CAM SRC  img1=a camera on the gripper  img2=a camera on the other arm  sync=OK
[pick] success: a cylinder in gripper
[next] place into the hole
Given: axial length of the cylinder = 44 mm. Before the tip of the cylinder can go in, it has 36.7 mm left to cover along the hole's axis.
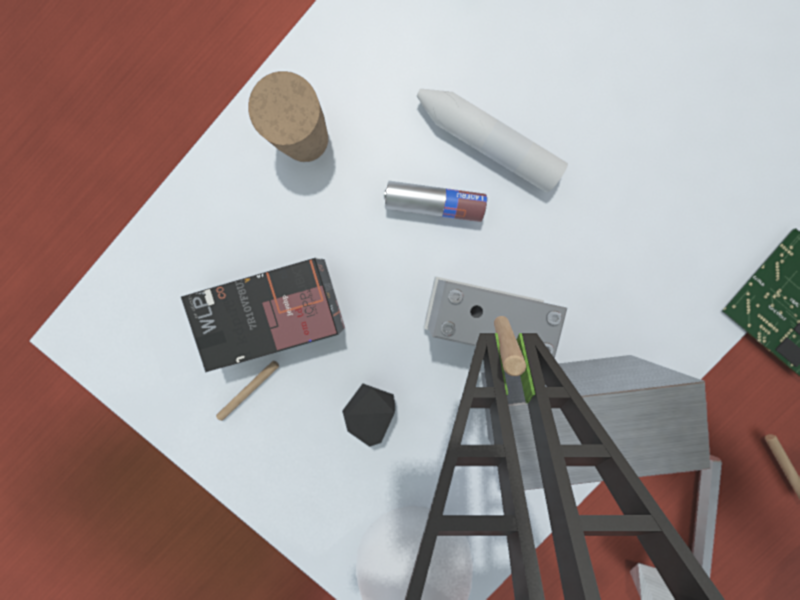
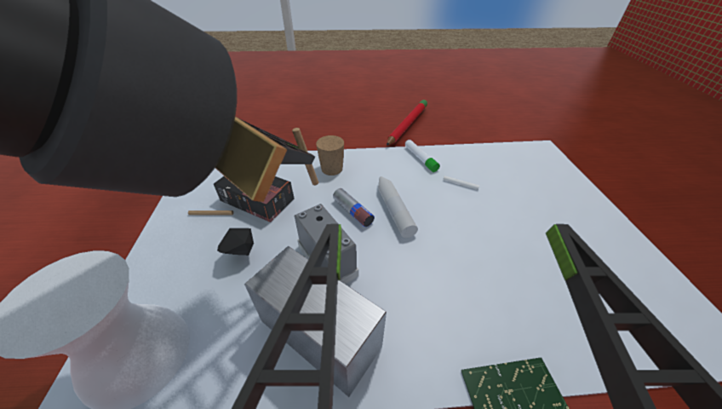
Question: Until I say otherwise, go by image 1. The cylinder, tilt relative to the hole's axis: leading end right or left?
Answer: Right
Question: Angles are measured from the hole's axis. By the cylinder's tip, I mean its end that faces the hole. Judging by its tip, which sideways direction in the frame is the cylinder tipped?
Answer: Right
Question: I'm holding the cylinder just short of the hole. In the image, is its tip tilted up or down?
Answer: Up
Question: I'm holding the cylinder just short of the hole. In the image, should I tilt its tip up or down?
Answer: Down
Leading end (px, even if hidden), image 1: (501, 322)
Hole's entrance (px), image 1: (476, 311)
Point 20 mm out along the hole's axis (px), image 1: (487, 317)
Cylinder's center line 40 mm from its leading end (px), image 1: (513, 361)
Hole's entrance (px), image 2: (319, 218)
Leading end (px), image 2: (315, 183)
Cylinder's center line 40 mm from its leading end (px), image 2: (297, 134)
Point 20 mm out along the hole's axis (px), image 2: (317, 200)
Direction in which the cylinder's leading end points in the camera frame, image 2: [0.20, 0.76, 0.62]
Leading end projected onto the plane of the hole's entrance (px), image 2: (320, 219)
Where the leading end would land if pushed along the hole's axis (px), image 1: (478, 311)
